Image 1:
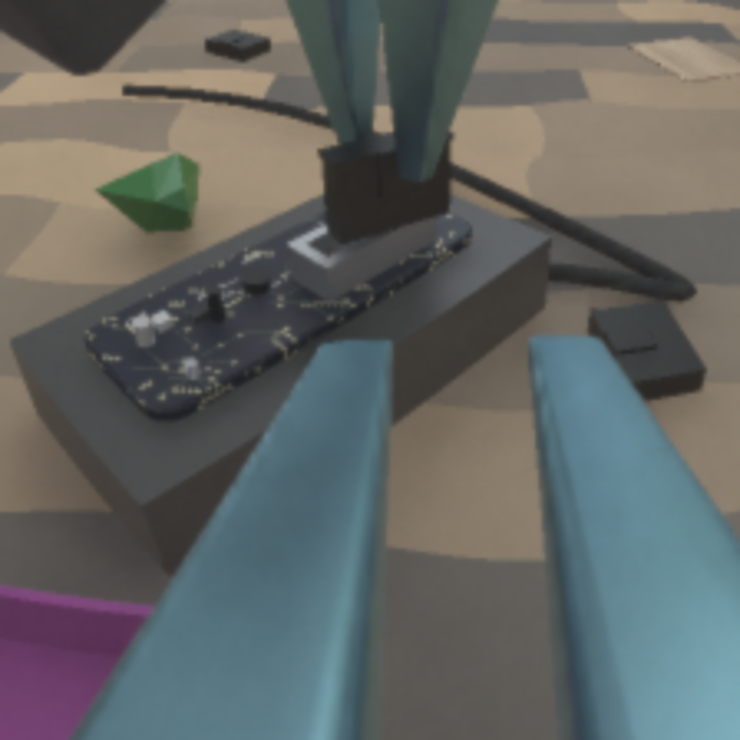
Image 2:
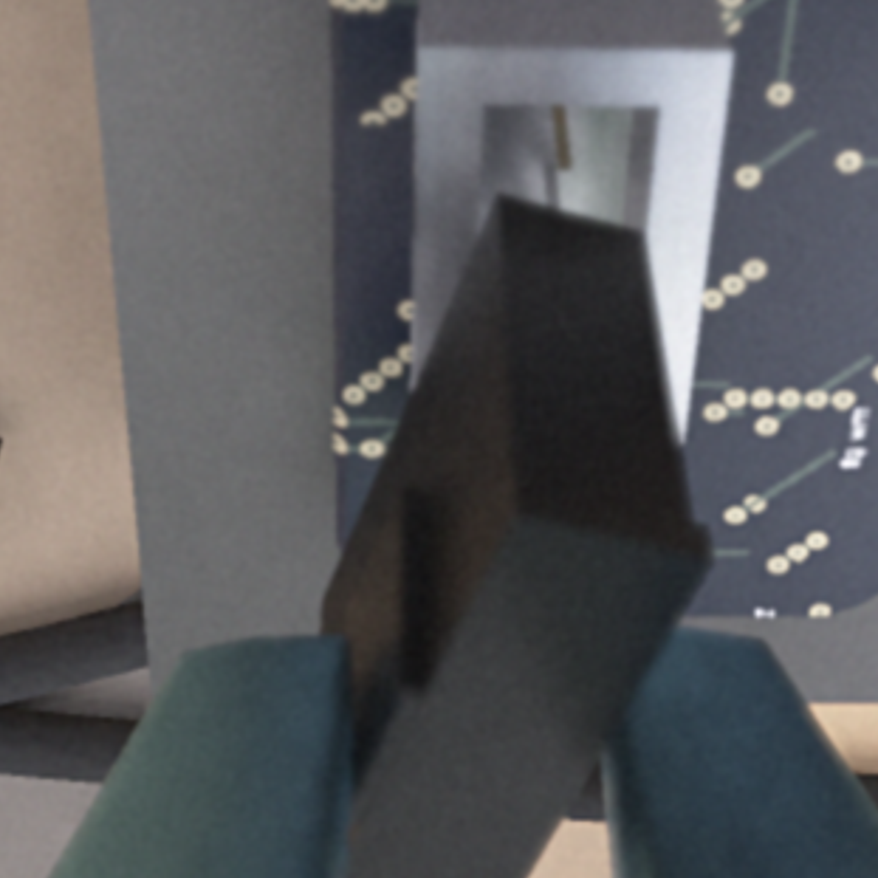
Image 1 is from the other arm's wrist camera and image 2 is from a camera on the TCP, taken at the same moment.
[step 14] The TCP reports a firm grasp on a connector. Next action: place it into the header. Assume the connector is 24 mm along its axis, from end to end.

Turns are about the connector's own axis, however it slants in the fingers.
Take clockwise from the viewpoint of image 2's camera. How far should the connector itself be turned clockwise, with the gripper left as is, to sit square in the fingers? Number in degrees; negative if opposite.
-20

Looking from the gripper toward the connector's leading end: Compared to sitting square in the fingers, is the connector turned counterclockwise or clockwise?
clockwise

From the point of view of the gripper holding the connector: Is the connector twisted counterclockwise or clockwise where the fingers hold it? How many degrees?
clockwise, 20°
